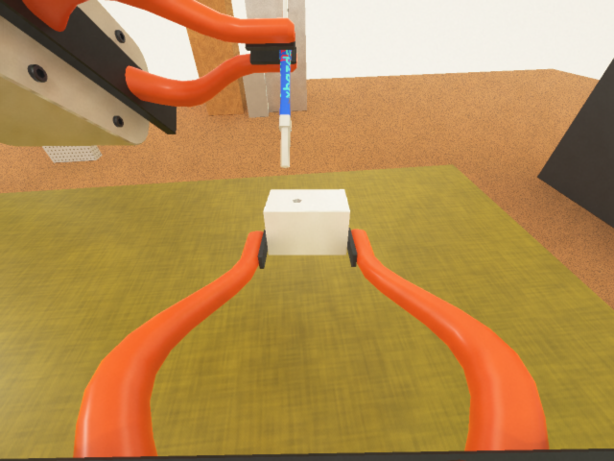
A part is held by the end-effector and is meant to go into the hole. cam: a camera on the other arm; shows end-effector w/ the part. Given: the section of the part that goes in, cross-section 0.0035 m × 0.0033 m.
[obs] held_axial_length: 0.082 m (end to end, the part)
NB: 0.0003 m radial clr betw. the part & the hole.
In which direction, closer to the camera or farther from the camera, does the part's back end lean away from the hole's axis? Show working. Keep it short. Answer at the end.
If it were straight, the part would be seen about 71° from end-on
It's seen about 106° from end-on
Its back end leans 106 - 71 = 35° farther from the camera, so its tip points closer to the camera
=> farther
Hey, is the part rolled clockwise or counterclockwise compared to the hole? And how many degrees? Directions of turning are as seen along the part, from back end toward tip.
Unclear from this view: probably between 25° clockwise and 25° counterclockwise. A closer look or another angle would help.
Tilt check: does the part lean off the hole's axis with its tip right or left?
left
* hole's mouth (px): (297, 200)
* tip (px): (285, 166)
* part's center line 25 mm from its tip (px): (285, 101)
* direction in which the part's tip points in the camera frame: [0.00, 1.00, -0.03]
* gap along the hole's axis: 13.4 mm
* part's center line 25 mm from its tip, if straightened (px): (280, 91)
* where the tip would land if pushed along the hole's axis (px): (287, 199)
